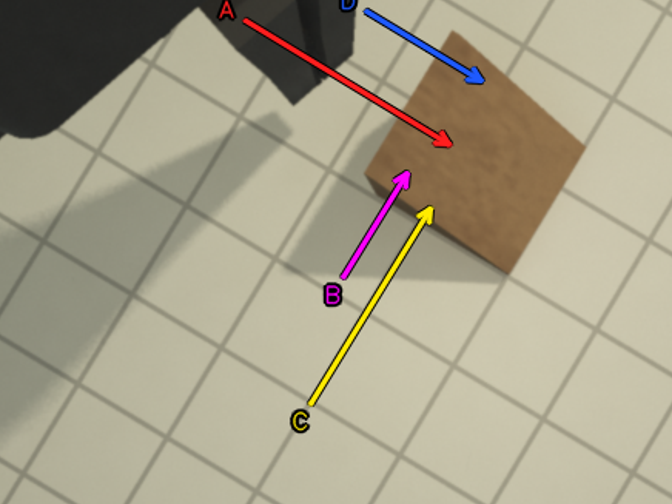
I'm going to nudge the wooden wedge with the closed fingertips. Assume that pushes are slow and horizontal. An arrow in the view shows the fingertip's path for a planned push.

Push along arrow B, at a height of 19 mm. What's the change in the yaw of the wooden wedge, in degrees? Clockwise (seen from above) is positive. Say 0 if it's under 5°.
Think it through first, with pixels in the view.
The push goes from (343, 277) to (407, 173).
In the view, it goes mostly up.
The center of mass is at (463, 153). Projected to the push's height, it's at (463, 143).
The push's line passes left of the center of mass.
Pushing up, left of the center of mass, turns it clockwise.
Answer: 19
